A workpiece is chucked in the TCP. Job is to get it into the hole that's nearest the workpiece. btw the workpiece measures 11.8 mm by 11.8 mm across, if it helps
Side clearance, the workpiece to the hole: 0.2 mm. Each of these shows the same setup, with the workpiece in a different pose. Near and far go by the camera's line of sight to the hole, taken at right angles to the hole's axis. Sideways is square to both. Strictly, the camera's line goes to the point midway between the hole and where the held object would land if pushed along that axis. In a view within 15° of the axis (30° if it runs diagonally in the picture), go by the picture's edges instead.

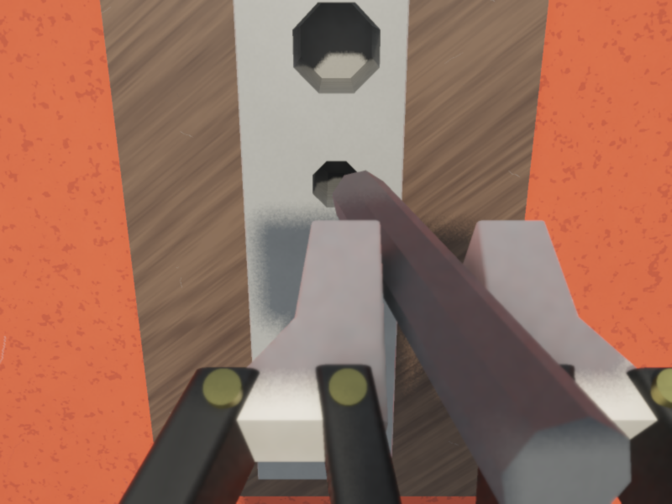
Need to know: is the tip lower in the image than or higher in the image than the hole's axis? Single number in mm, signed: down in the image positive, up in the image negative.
-3

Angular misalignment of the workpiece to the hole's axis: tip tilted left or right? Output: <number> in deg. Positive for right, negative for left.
-9

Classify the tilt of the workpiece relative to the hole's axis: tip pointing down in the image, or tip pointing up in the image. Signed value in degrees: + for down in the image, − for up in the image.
0

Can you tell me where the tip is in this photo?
(359, 198)

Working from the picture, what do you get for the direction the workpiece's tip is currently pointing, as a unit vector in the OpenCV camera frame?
[-0.16, -0.34, 0.92]

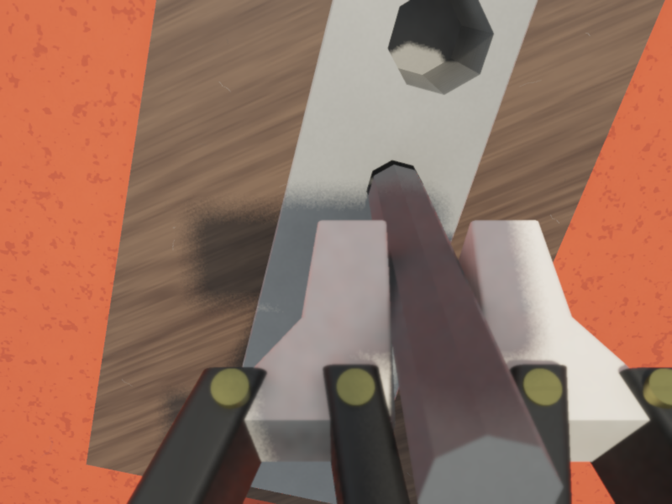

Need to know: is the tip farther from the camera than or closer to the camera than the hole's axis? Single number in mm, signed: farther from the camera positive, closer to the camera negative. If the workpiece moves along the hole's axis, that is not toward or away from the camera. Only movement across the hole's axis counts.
0

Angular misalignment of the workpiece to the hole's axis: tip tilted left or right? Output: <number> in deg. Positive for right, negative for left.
0

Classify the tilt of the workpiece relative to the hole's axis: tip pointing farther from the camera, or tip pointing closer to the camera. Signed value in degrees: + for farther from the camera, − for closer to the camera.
0

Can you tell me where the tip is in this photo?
(396, 192)

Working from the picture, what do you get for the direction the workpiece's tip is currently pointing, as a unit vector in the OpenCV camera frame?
[0.00, -0.37, 0.93]

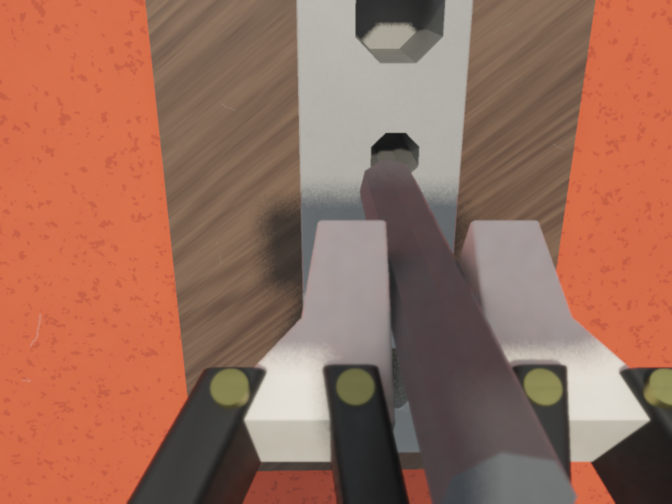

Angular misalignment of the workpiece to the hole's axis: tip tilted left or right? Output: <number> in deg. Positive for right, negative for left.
-1

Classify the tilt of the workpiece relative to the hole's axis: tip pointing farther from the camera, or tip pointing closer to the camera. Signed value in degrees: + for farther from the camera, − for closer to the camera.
-1

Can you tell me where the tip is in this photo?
(387, 186)

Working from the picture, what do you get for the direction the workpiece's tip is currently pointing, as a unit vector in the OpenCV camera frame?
[-0.04, -0.40, 0.91]

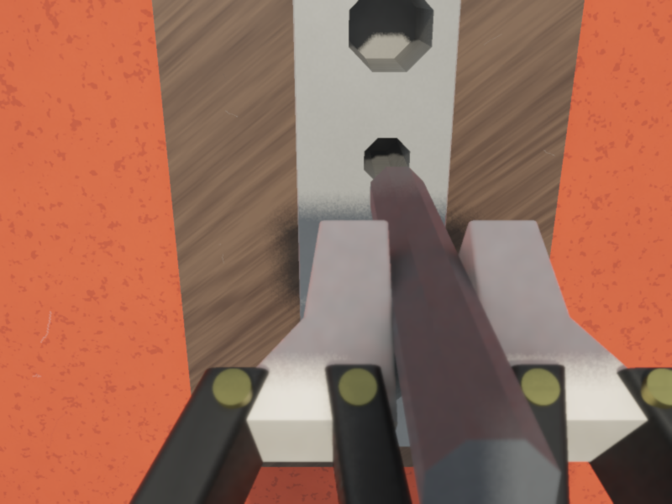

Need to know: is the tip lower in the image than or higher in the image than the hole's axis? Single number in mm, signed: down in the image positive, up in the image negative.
0

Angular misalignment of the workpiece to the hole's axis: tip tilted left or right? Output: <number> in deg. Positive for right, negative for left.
0

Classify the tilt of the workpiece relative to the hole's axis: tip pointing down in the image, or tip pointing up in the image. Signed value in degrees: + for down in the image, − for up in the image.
0

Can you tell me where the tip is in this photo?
(396, 192)

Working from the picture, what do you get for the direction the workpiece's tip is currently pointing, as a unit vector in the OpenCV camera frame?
[0.00, -0.37, 0.93]

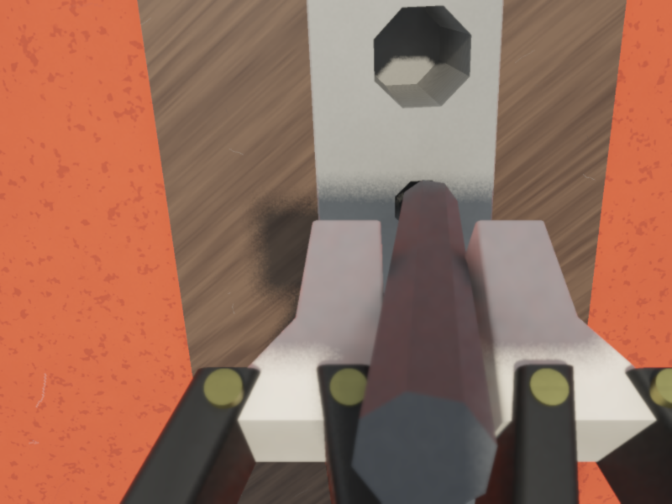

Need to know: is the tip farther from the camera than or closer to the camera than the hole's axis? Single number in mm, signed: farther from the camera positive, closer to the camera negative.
-1

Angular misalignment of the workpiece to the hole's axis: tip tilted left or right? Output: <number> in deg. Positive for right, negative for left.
7

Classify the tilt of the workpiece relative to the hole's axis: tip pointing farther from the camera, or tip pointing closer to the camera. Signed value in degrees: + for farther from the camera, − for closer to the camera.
9

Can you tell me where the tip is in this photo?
(428, 207)

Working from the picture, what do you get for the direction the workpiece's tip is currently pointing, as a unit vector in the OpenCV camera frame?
[0.14, -0.30, 0.94]

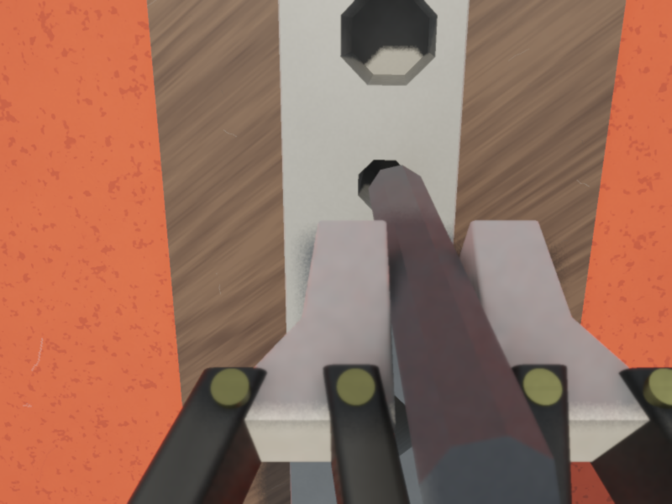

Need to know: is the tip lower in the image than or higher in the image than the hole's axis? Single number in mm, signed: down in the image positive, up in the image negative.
0

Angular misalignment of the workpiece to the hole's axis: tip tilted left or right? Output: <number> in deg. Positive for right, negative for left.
-5

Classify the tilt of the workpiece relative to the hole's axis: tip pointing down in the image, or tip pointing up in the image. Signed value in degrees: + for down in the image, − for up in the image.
-3

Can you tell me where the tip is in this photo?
(396, 192)

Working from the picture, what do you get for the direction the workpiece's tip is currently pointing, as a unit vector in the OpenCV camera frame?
[0.00, -0.37, 0.93]

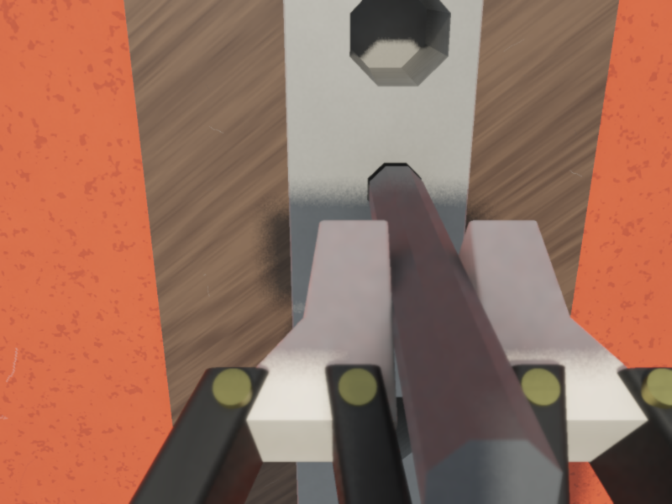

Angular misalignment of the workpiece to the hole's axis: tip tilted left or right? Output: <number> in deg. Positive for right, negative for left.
0

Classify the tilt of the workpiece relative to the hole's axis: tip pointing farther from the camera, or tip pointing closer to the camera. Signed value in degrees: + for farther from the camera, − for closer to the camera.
0

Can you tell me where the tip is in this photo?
(395, 192)

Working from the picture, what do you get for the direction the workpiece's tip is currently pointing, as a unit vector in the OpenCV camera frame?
[0.00, -0.37, 0.93]
